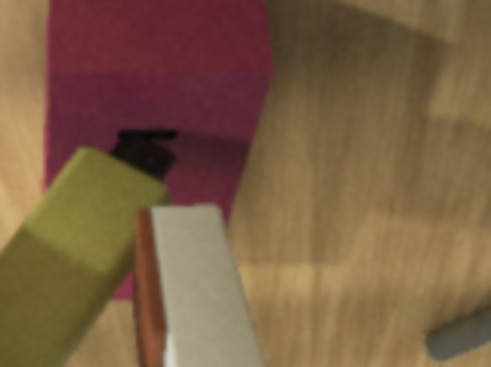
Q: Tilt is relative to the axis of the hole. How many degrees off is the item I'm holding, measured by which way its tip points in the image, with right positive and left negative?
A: 33°
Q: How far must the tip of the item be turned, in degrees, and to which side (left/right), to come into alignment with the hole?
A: 33 degrees, left
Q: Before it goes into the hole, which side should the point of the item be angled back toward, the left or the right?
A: It should be angled back toward the left.
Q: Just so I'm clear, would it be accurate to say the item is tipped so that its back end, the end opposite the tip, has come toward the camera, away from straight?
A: Yes
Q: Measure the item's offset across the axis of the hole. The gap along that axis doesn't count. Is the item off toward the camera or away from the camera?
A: toward the camera
